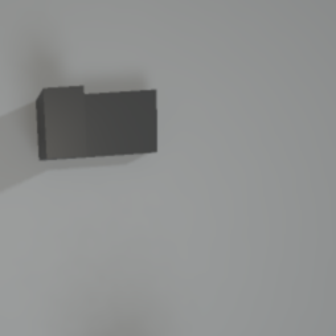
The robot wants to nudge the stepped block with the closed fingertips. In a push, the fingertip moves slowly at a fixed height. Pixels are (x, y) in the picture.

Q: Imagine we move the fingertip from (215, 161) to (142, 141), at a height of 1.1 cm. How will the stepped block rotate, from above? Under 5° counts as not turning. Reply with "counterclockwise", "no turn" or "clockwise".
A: no turn
